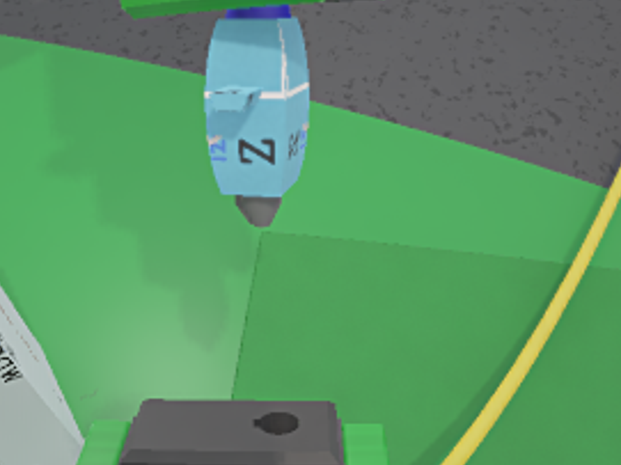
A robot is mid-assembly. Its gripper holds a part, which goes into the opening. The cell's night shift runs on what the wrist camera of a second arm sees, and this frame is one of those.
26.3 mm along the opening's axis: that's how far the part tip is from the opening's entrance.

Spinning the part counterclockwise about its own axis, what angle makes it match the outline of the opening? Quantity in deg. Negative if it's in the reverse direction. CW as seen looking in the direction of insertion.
14

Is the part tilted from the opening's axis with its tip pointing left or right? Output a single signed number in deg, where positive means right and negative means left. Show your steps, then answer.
Tip at [261, 224]
20 mm back along its center line: [258, 59]
If it were straight, that would be at [258, 59]
The difference has a component of 0.0 px left
At about 8.76 px/mm, that's 0.0 / 8.76 = 0.0 mm
Its rear end leans asin(0.0 / 20) = 0° that way
=> 0

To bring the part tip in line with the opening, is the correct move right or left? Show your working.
Tip at [261, 224], opening at [278, 423]
Gap along the axis ≈ 26.3 mm
Pushed straight in, it lands at [266, 408]
Its miss has a component of 11.9 px left
Scale that way ≈ 7.41 px/mm
Offset = 11.9 / 7.41 = 1.6 mm
=> right

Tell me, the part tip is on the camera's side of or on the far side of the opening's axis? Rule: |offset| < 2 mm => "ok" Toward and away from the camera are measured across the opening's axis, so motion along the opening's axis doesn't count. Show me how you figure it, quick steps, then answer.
Tip at [261, 224], opening at [278, 423]
Gap along the axis ≈ 26.3 mm
Pushed straight in, it lands at [266, 408]
Its miss has a component of 14.6 px away from the camera
Scale that way ≈ 4.05 px/mm
Offset = 14.6 / 4.05 = 3.6 mm
=> far side

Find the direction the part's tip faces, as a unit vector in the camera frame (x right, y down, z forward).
[0.00, 0.91, 0.41]

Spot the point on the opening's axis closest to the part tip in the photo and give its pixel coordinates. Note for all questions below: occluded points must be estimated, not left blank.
[275, 234]
